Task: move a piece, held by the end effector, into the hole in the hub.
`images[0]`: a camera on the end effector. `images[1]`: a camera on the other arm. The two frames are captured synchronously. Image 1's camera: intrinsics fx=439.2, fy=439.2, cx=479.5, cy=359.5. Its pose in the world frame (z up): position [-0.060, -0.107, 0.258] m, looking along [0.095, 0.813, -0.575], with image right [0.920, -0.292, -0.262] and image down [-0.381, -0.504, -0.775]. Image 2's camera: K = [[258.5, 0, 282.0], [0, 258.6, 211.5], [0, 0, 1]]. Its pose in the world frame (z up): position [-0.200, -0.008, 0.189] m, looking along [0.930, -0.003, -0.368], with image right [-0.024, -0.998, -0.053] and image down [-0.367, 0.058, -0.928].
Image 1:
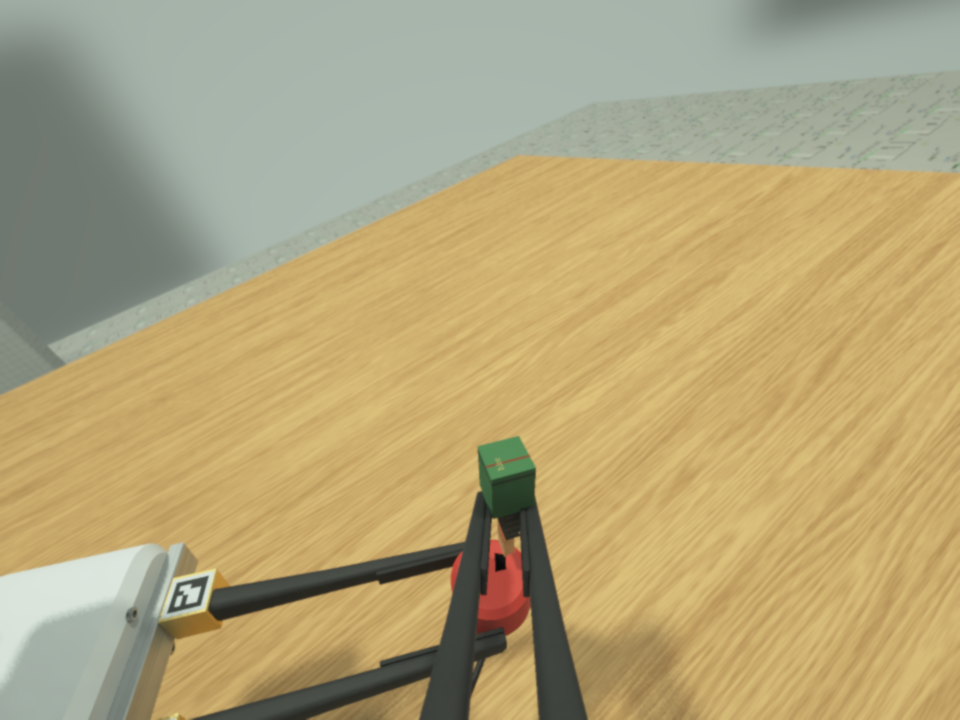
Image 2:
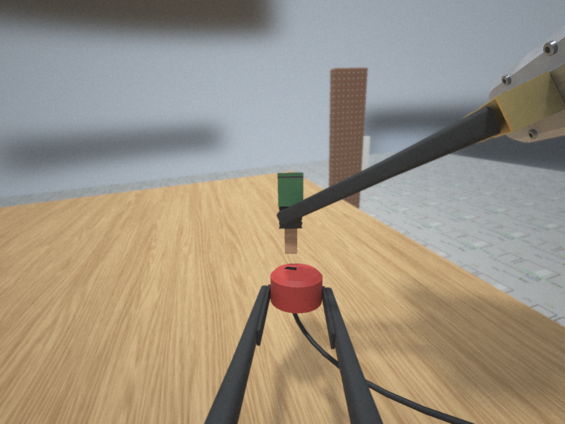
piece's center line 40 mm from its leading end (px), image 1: (506, 474)
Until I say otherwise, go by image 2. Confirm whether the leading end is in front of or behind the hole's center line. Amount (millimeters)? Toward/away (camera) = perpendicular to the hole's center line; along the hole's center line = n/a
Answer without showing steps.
behind, 2.7 mm
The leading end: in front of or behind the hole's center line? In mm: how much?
behind, 2.7 mm
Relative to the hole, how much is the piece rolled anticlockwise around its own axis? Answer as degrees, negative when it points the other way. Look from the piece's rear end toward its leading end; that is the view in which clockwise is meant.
18
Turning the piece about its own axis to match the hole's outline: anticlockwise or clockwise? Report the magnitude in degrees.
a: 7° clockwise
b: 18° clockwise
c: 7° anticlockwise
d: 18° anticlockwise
b
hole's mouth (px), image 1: (500, 562)
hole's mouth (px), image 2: (291, 268)
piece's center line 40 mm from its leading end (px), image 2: (290, 187)
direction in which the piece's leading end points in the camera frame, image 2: [0.02, 0.99, 0.15]
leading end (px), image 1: (506, 547)
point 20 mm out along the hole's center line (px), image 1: (498, 532)
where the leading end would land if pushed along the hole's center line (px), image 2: (290, 266)
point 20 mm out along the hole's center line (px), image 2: (291, 236)
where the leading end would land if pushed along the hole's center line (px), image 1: (506, 559)
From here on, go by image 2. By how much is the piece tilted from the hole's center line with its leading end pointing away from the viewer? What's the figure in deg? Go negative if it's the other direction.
-2
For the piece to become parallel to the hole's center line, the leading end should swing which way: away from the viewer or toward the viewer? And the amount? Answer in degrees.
away, 2°
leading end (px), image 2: (290, 252)
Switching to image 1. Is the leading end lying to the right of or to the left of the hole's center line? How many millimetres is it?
right, 2.5 mm
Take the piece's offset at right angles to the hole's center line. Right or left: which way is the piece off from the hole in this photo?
It's off to the right.
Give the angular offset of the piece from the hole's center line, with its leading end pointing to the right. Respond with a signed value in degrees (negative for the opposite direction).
-1
